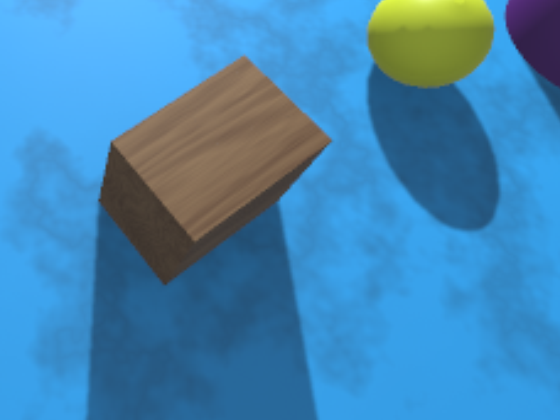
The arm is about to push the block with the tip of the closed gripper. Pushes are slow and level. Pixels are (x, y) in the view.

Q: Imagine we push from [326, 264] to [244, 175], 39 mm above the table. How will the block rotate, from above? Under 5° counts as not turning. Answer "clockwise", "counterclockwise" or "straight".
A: counterclockwise
